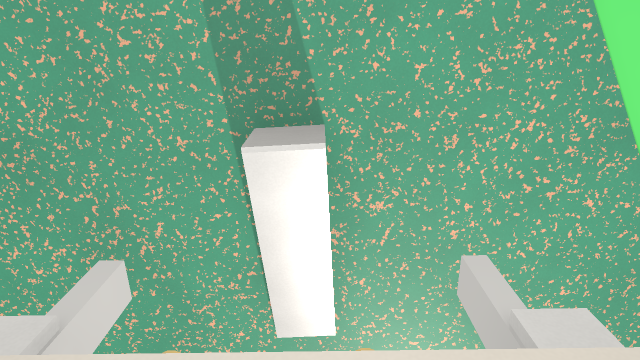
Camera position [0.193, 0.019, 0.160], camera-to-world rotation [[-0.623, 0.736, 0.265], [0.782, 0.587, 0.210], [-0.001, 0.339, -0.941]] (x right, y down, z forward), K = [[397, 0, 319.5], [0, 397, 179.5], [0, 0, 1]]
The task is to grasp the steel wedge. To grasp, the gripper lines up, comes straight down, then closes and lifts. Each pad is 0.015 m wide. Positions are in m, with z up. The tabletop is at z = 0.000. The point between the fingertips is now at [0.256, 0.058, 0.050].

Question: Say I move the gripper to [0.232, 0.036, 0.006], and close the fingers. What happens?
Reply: It's held firmly, and lifts cleanly.
